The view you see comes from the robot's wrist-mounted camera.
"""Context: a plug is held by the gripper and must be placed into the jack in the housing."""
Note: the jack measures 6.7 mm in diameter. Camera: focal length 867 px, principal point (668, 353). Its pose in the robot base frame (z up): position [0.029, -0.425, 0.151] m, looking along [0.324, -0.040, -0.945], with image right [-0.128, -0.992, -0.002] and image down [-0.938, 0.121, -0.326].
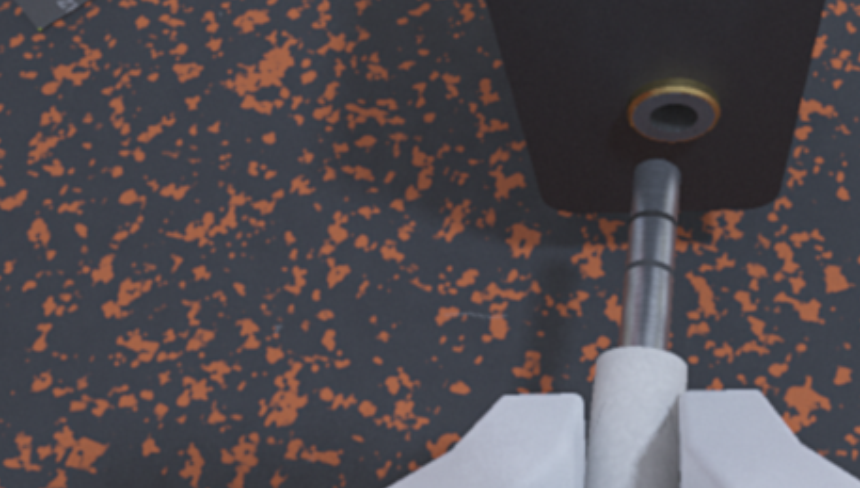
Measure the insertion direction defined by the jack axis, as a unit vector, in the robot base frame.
[0.99, -0.10, 0.00]
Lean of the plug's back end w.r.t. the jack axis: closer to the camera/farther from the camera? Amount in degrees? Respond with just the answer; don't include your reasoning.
Closer, 6°
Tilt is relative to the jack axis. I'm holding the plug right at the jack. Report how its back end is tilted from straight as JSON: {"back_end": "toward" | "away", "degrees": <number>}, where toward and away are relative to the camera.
{"back_end": "toward", "degrees": 6}
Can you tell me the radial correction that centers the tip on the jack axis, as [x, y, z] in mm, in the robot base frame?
[-0.2, -2.3, 3.2]
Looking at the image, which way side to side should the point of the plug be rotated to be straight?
Left
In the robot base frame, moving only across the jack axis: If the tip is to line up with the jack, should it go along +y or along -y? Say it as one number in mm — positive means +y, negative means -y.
-2.3
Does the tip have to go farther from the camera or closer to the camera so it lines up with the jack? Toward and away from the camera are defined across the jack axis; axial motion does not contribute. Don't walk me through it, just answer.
Closer
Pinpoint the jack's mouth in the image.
(673, 117)
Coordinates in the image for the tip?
(657, 168)
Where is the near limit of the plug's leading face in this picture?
(657, 158)
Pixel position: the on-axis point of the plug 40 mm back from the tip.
(635, 443)
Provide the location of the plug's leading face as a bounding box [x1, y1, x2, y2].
[641, 158, 673, 178]
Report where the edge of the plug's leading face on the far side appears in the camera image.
(658, 178)
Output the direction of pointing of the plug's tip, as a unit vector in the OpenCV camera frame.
[0.06, -0.90, 0.42]
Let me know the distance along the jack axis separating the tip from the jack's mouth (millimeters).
6.0 mm
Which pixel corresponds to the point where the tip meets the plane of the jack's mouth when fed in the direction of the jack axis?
(657, 131)
